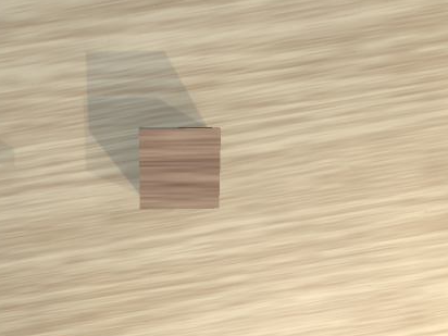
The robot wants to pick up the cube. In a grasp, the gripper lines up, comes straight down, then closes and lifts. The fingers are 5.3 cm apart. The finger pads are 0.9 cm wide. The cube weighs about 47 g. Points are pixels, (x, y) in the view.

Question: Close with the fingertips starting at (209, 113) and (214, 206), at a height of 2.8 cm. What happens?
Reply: It's held firmly, and lifts cleanly.
